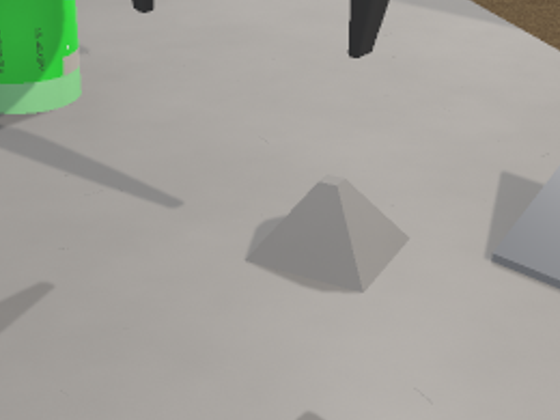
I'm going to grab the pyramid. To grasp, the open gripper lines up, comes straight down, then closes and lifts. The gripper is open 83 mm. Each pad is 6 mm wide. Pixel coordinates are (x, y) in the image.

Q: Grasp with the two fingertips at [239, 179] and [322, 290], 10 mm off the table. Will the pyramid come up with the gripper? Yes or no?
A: No
